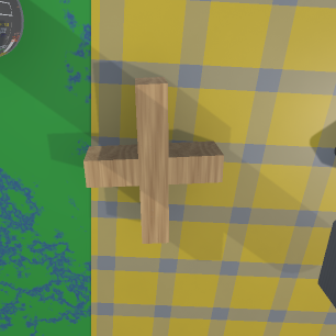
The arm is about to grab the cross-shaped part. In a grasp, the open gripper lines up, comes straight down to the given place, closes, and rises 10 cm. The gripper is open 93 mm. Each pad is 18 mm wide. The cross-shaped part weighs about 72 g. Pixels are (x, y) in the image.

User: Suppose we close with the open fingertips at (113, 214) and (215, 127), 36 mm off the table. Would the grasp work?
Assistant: No.
